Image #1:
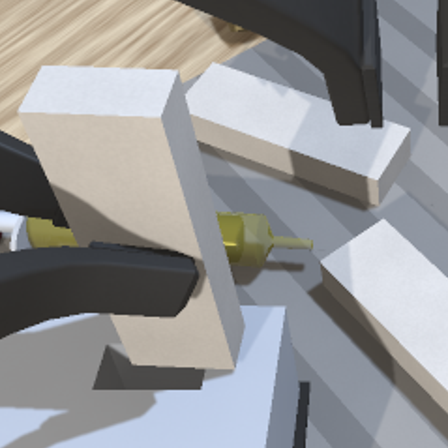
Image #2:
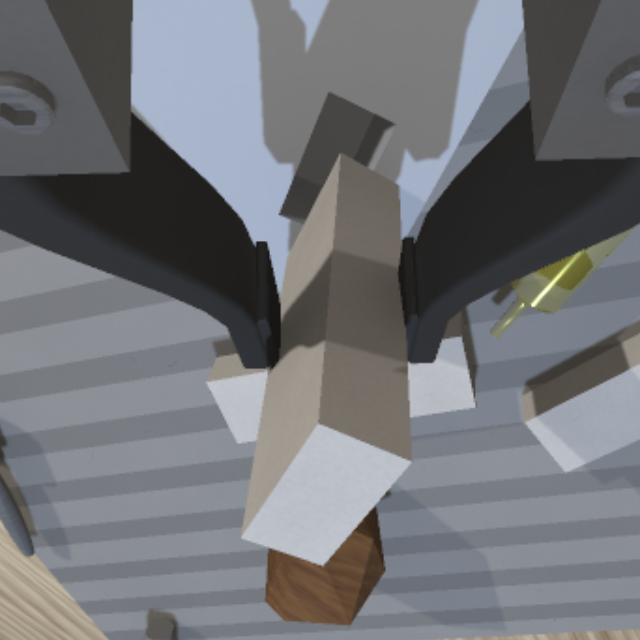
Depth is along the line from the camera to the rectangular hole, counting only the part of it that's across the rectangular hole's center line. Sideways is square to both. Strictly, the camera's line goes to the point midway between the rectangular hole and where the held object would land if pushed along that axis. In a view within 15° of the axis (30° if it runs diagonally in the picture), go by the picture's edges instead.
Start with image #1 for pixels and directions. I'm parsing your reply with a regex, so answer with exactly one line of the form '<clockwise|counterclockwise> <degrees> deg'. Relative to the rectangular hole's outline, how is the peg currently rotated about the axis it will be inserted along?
clockwise 3 deg
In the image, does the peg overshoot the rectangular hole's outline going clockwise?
Yes.
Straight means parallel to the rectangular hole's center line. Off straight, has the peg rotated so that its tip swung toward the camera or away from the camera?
Away from the camera
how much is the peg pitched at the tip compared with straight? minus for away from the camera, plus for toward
-3°
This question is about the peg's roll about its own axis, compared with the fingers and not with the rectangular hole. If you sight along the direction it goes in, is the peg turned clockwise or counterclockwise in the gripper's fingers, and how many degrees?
Clockwise, 29 degrees
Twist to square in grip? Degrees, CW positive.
-29°
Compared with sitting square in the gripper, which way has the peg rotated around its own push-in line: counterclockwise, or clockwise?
It has rotated clockwise, by 29 degrees.
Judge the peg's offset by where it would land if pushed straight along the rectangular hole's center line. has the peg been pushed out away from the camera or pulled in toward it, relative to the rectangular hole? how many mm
pushed out away from the camera, 1.0 mm
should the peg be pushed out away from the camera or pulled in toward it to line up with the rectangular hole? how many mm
pulled in toward the camera, 1.0 mm
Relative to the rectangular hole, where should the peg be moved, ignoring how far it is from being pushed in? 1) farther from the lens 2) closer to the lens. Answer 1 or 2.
2
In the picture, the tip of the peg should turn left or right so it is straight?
left
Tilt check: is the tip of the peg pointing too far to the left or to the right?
right
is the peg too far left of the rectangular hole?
no
